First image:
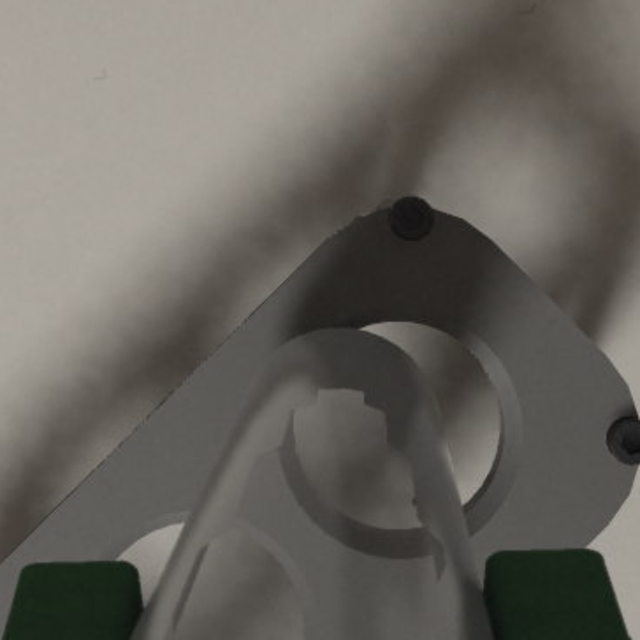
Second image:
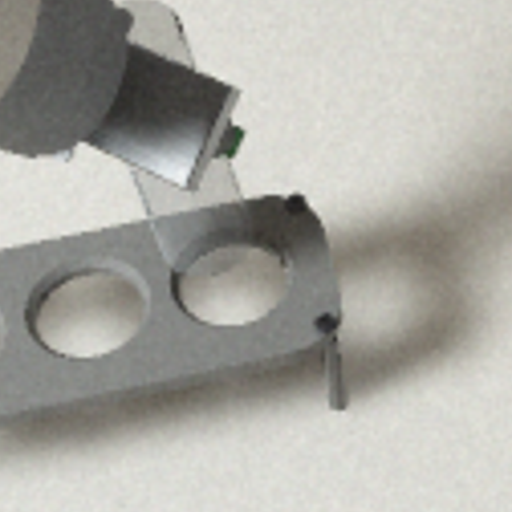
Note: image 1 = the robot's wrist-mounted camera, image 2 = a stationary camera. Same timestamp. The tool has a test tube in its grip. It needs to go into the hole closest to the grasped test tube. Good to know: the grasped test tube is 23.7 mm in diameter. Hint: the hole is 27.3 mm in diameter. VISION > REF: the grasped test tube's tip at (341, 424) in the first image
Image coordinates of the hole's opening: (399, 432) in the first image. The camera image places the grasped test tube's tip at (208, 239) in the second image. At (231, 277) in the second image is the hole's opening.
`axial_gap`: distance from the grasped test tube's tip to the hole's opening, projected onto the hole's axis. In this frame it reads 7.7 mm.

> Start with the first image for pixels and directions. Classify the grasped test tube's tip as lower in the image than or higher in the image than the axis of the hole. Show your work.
Tip at (341, 424), hole at (399, 432)
Gap along the axis ≈ 7.7 mm
Pushed straight in, it lands at (339, 411)
Its miss has a component of 20.6 px up in the image
Scale that way ≈ 8.05 px/mm
Offset = 20.6 / 8.05 = 2.6 mm
Final answer: higher
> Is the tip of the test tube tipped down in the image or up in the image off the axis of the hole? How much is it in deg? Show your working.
Tip at (341, 424)
50 mm back along its center line: (319, 632)
If it were straight, that would be at (357, 581)
The difference has a component of 52.5 px down in the image
At about 14.71 px/mm, that's 52.5 / 14.71 = 3.6 mm
Its tail end leans asin(3.6 / 50) = 4° that way, so its tip points up in the image
Final answer: 4° up
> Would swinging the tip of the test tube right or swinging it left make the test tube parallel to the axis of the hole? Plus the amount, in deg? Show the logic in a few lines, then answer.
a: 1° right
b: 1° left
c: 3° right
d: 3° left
Tip at (341, 424)
50 mm back along its center line: (319, 632)
If it were straight, that would be at (357, 581)
The difference has a component of 38.8 px left
At about 14.18 px/mm, that's 38.8 / 14.18 = 2.7 mm
Its tail end leans asin(2.7 / 50) = 3° that way, so its tip points right
Final answer: d
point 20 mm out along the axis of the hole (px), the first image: (415, 474)
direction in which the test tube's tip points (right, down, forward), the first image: [0.07, 0.01, 1.00]
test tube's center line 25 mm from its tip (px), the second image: (186, 182)
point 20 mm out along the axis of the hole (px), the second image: (221, 230)
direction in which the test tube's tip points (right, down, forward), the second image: [0.06, 0.56, 0.83]
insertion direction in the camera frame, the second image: [-0.02, 0.59, 0.81]
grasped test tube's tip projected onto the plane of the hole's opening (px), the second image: (212, 257)
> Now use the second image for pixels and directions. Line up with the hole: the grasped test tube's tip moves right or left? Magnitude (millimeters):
3.6 mm right
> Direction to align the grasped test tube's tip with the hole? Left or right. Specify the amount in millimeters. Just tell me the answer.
3.6 mm right
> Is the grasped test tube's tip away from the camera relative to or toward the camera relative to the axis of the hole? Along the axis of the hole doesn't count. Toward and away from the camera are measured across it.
away
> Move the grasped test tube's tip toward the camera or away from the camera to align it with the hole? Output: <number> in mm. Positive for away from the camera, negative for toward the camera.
-7.2
